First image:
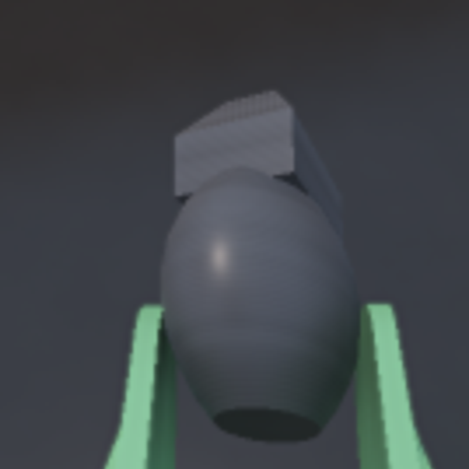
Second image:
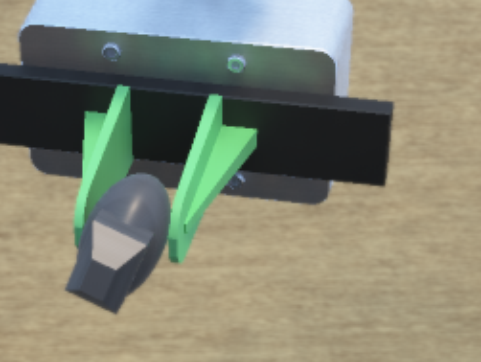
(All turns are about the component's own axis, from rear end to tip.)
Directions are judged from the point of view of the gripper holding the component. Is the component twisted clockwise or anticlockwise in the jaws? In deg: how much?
Anticlockwise, 20°
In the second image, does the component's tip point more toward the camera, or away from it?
Toward
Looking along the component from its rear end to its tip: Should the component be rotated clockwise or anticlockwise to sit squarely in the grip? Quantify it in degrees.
Clockwise, 20°
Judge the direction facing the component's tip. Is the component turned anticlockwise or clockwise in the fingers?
Clockwise
